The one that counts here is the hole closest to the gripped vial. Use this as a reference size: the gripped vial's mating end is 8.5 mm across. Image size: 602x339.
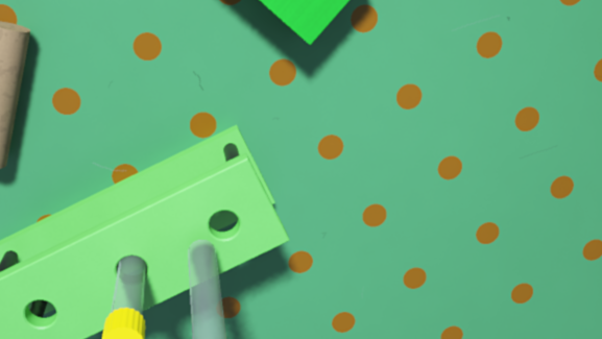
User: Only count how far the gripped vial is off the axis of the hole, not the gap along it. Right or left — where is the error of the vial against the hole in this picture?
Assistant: Left
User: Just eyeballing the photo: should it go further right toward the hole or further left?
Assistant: It should go further right.
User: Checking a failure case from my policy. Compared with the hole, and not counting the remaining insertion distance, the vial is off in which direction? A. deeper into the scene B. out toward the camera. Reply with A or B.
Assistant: A
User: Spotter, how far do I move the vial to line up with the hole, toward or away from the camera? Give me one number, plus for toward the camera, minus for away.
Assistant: +5.7 mm
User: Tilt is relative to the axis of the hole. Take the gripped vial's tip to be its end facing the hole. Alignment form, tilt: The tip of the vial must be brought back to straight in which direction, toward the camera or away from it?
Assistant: The tip must be brought back 10° away from the camera.
